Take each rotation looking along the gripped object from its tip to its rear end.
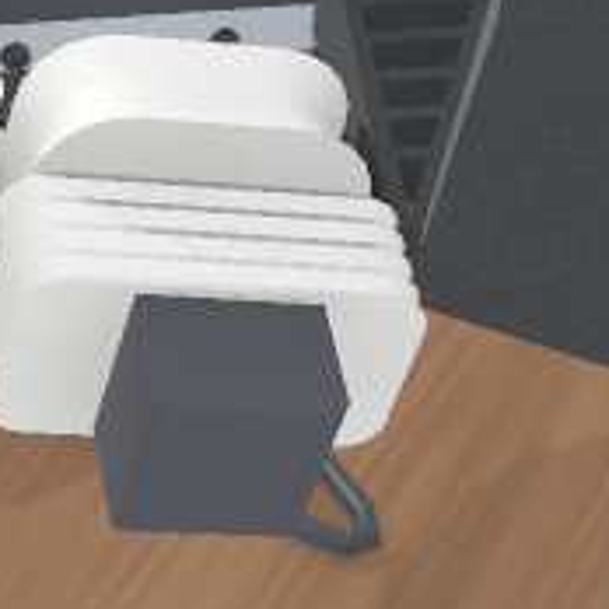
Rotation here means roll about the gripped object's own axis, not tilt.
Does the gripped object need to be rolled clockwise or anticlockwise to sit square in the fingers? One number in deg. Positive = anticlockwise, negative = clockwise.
+11.0
